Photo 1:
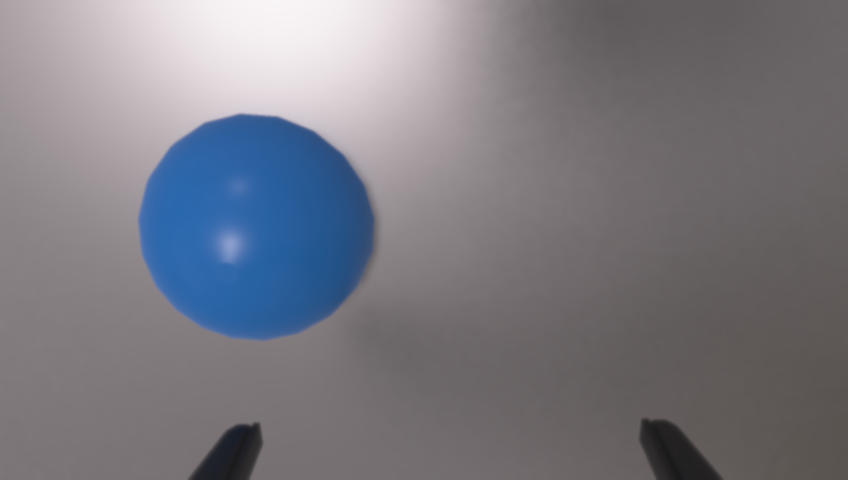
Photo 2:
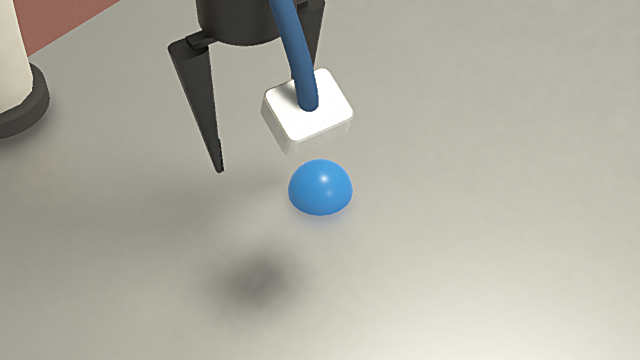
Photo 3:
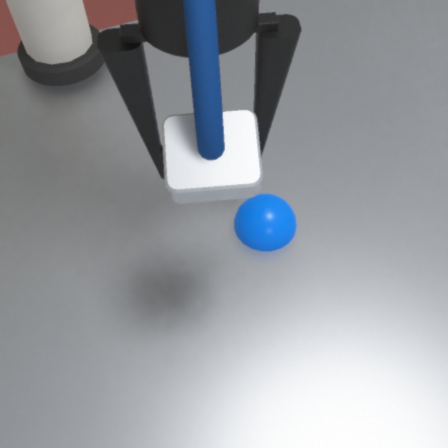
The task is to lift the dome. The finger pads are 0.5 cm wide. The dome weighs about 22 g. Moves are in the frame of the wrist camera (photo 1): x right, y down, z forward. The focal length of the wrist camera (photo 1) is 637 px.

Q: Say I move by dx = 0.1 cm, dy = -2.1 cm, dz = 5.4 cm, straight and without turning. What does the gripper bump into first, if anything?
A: The dome
